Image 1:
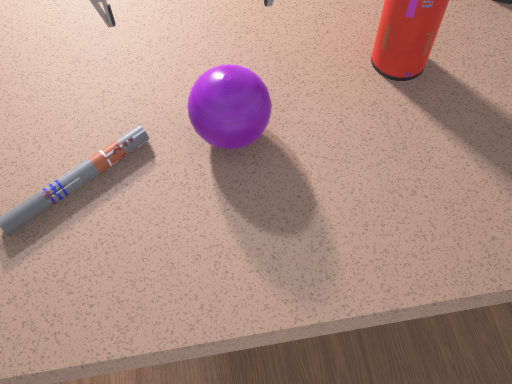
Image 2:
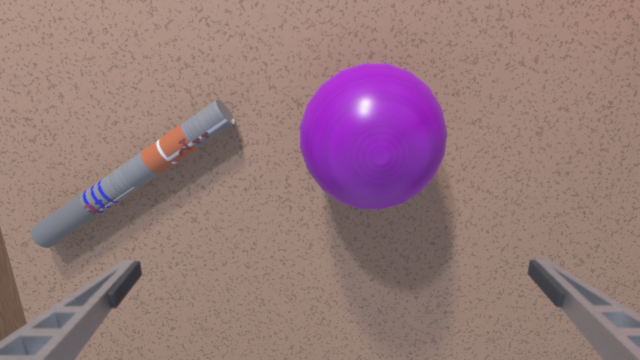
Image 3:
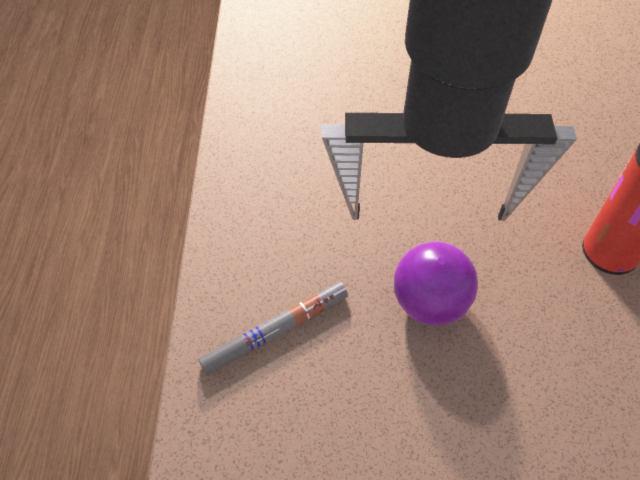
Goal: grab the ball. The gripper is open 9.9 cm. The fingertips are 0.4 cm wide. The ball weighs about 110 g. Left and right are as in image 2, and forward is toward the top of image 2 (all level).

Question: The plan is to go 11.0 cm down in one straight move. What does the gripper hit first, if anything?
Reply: The ball
